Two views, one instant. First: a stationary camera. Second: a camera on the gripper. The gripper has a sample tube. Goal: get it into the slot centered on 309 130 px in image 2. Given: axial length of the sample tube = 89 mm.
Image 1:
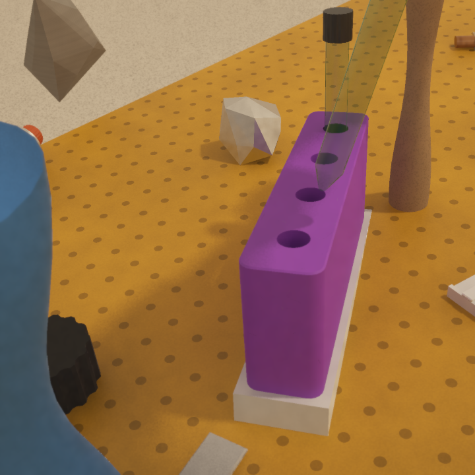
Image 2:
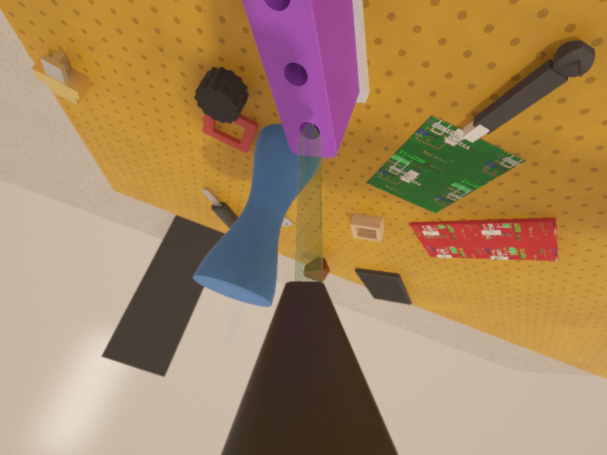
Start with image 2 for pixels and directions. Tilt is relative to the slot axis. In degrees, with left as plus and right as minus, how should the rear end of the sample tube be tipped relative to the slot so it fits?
+17°

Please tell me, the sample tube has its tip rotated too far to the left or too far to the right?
Too far to the left.

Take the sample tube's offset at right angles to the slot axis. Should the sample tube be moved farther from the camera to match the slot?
Yes

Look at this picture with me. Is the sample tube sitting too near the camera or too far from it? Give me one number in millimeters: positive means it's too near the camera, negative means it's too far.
+15.6 mm

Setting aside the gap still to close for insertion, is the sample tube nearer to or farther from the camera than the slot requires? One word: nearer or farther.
nearer
